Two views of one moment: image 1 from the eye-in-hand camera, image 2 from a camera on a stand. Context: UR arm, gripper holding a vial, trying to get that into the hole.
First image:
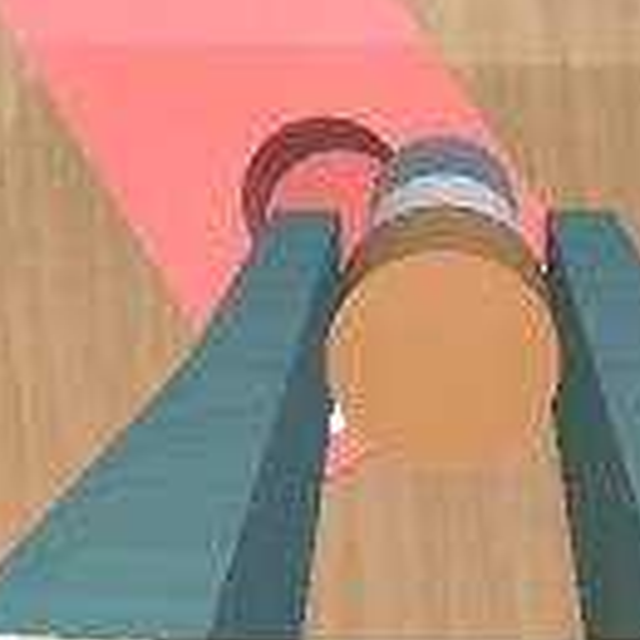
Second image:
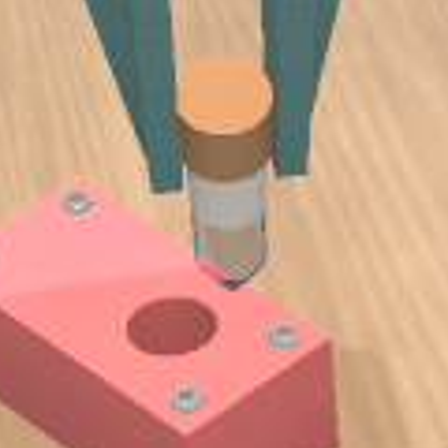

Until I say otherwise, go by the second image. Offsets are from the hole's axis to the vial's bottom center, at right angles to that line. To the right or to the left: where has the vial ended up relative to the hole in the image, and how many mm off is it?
To the right, 11.0 mm
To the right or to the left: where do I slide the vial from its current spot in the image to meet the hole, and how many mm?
To the left, 11.0 mm
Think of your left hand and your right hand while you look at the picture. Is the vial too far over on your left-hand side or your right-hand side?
It's too far over on the right-hand side.
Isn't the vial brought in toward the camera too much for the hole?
No
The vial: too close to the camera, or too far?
Too far
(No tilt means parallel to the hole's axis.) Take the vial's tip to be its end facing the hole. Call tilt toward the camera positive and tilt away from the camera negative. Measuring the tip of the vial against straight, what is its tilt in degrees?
-19°
